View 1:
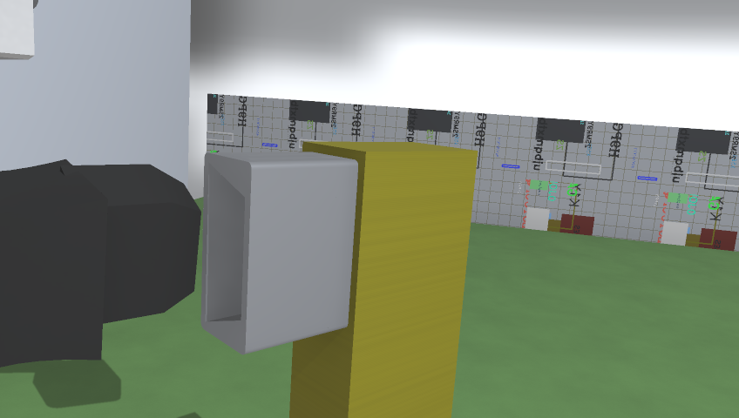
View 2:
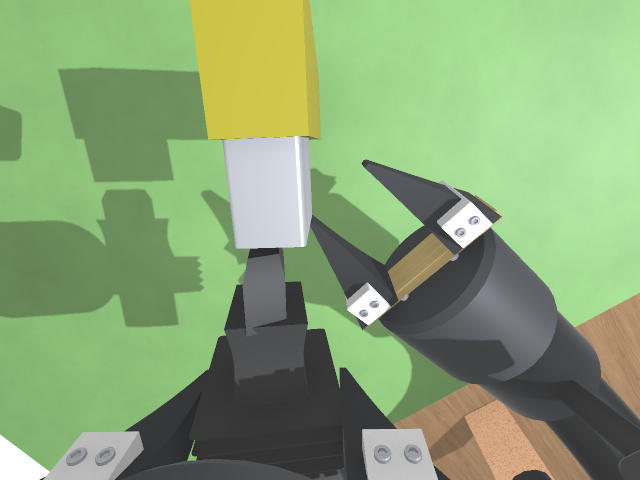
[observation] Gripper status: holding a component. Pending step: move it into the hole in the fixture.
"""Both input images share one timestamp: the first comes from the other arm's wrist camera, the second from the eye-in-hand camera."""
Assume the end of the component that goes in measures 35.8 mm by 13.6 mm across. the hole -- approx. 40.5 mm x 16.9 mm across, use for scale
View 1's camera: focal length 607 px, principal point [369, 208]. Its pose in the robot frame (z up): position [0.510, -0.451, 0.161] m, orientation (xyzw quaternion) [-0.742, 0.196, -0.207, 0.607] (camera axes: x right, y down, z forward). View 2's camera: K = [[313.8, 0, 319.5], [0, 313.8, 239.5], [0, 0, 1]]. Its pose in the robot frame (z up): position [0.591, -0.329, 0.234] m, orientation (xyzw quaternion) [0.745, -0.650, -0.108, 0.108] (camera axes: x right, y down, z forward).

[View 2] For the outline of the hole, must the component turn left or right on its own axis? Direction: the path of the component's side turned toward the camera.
left
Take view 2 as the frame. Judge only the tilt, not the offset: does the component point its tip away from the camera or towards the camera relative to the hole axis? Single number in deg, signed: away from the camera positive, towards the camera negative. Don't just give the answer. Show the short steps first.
Tip at [264, 245]
50 mm back along its center line: [271, 358]
If it were straight, that would be at [275, 358]
The difference has a component of 0.7 px away from the camera
At about 1.55 px/mm, that's 0.7 / 1.55 = 0.5 mm
Its rear end leans asin(0.5 / 50) = 1° that way, so its tip points towards the camera
Answer: -1
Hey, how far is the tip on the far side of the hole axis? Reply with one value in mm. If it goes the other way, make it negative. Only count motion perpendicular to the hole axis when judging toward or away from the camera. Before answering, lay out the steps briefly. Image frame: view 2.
View 2: tip at [264, 245], hole at [280, 227]
View 1: tip at [188, 244], hole at [224, 251]
Let g be the gap along the axis, d the offset away from view 2's camera, and s the offset to the right in view 2
s ≈ -6.2 mm
In view 2 it looks 5.9 mm out along the axis: 0.97 g - 0.26 d - 0.01 s = 5.9
In view 1 it looks -2.9 mm across the axis (down is positive): 0.89 d + 0.46 s = -2.9
Solving: g = 6.0 mm, d = -0.1 mm
Answer: -0.1
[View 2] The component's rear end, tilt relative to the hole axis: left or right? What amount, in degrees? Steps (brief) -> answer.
Tip at [264, 245]
50 mm back along its center line: [271, 358]
If it were straight, that would be at [275, 358]
The difference has a component of 4.3 px left
At about 2.44 px/mm, that's 4.3 / 2.44 = 1.8 mm
Its rear end leans asin(1.8 / 50) = 2° that way, so its tip points right
Answer: left, 2°
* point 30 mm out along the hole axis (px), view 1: [92, 269]
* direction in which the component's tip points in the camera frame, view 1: [0.76, -0.07, 0.65]
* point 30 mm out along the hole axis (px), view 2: [286, 301]
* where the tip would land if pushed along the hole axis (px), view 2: [263, 229]
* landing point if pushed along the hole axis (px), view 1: [211, 241]
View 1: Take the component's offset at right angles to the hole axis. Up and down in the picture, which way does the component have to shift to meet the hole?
Down
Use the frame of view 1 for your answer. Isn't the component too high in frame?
Yes
